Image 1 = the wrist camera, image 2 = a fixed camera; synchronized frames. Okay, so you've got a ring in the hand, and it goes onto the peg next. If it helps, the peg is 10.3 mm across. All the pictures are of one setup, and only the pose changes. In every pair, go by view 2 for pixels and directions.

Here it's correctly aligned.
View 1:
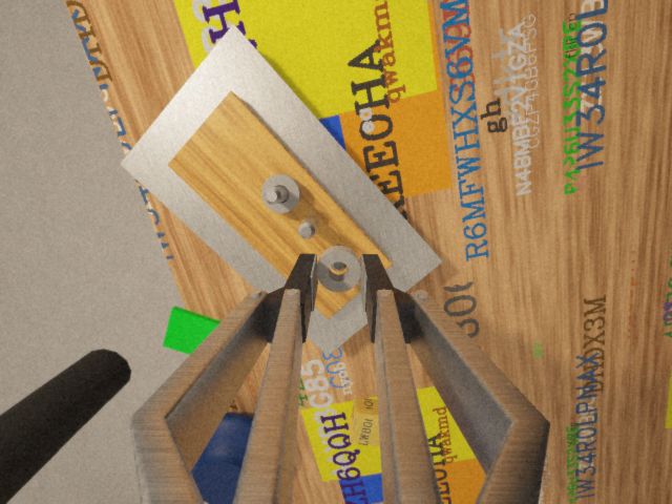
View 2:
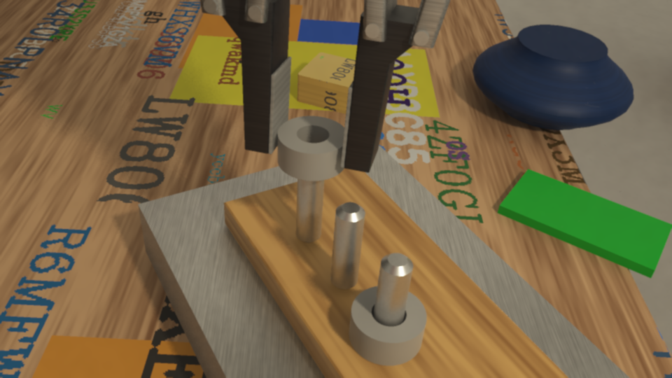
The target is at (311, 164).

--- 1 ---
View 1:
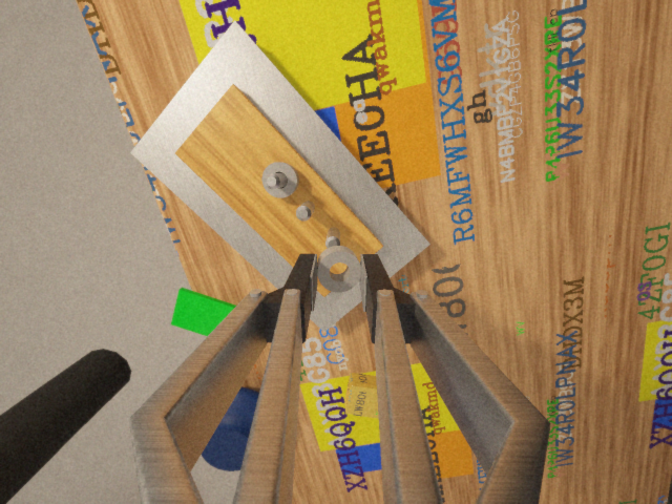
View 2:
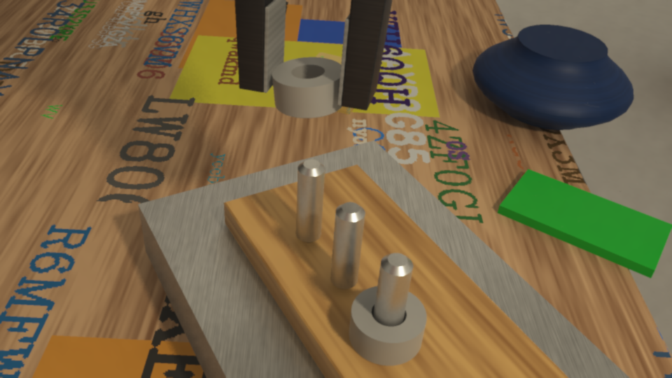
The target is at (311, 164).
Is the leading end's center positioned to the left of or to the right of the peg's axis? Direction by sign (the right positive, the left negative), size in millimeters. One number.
-1.6
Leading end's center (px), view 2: (310, 102)
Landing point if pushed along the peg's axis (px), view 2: (308, 151)
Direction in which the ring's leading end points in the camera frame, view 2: [0.04, 0.82, 0.57]
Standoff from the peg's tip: 21.8 mm

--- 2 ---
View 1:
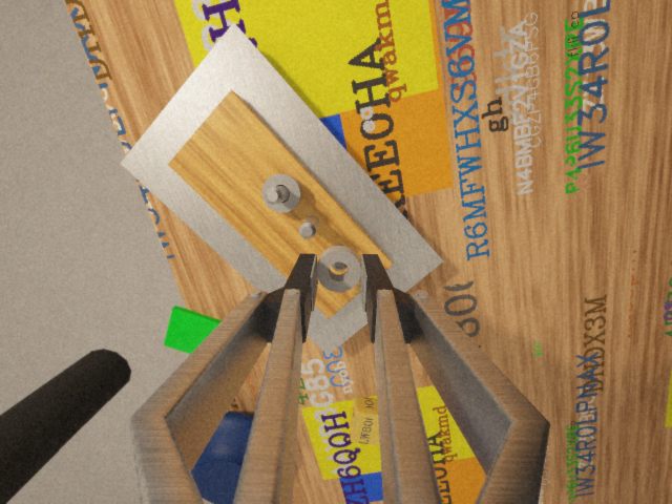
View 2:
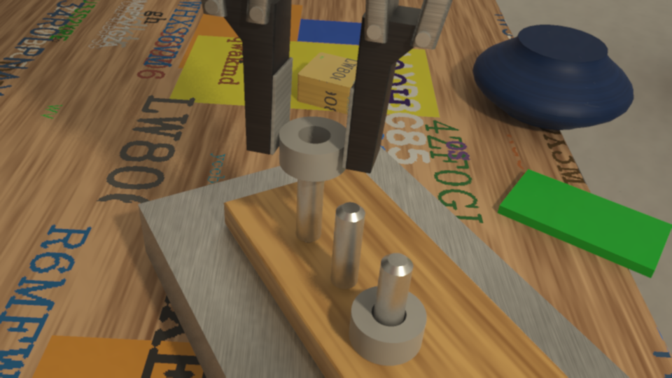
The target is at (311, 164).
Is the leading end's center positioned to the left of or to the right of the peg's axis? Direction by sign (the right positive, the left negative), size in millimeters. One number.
0.6
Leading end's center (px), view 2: (313, 161)
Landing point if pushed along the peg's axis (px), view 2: (313, 164)
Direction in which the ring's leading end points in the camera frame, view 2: [-0.06, 0.79, 0.61]
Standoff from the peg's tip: 1.1 mm

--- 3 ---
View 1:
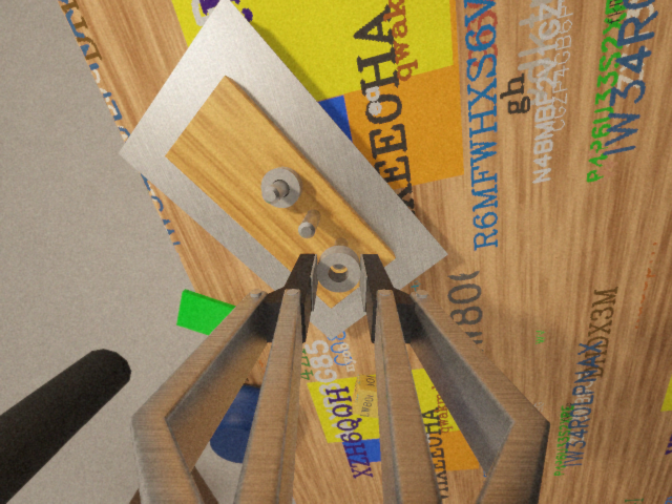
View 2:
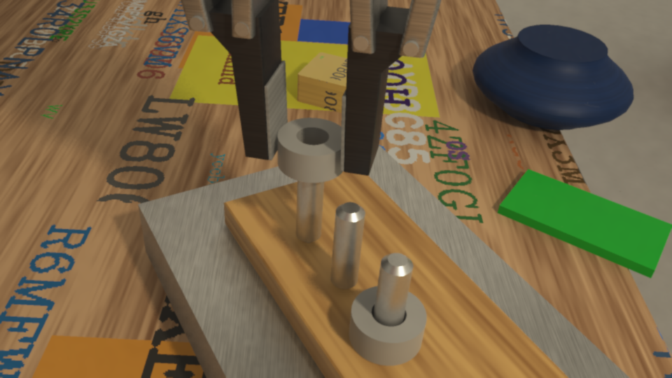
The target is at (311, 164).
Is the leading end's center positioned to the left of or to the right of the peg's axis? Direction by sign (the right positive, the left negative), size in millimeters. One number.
0.0
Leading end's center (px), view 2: (311, 162)
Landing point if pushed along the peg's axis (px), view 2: (311, 164)
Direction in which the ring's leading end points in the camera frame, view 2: [-0.06, 0.79, 0.61]
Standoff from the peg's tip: 0.5 mm

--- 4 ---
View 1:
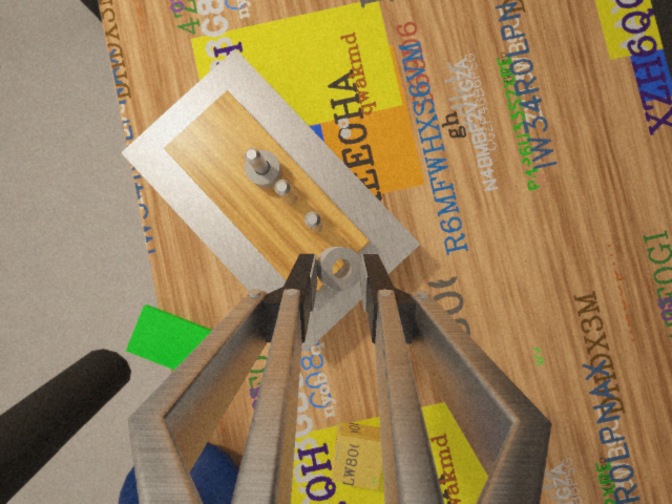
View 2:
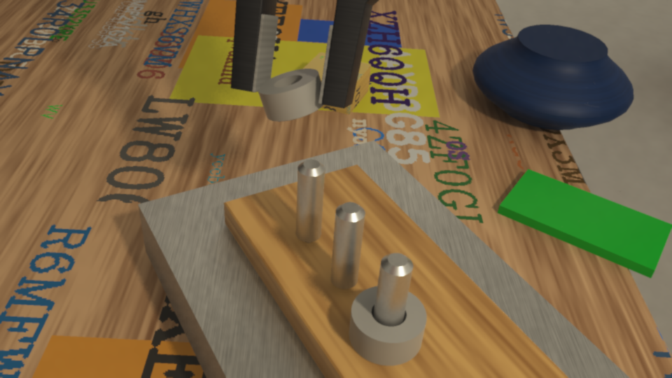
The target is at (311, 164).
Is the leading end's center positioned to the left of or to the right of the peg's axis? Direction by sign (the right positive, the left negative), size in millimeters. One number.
-6.6
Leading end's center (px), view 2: (296, 108)
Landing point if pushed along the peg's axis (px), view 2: (296, 117)
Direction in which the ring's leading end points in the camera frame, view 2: [0.26, 0.85, 0.45]
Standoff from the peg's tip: 4.5 mm

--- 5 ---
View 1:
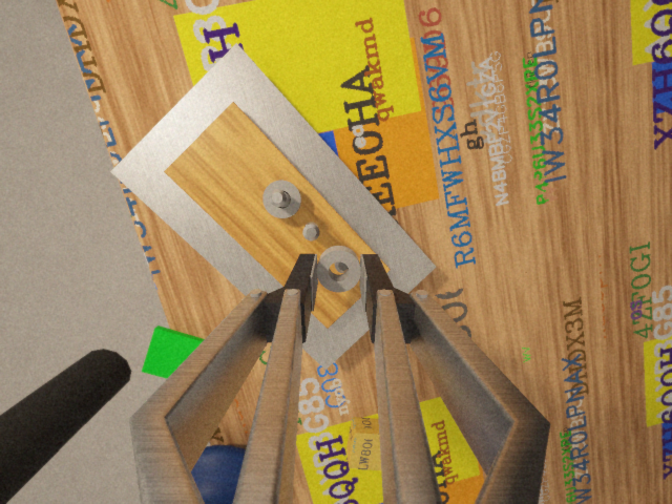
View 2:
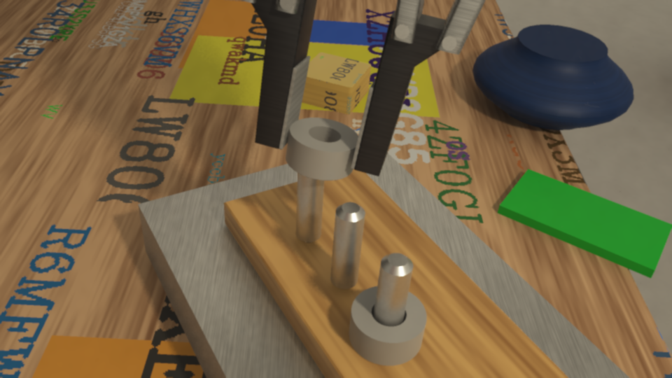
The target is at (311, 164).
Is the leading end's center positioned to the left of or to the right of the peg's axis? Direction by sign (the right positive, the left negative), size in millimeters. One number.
2.9
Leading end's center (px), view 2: (319, 162)
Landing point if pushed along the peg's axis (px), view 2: (319, 166)
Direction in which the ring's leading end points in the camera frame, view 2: [-0.18, 0.83, 0.53]
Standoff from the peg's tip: 1.9 mm
